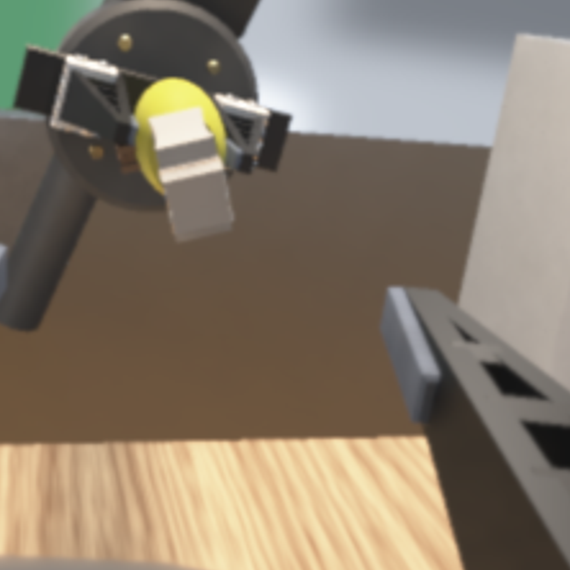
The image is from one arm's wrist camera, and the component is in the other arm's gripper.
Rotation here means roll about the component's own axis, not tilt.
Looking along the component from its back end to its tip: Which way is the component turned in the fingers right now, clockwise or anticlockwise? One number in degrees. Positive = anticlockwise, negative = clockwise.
-28

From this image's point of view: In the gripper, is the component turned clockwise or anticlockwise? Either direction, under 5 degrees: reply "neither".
anticlockwise

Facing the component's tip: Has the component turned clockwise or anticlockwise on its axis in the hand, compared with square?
anticlockwise

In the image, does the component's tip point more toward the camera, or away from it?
toward
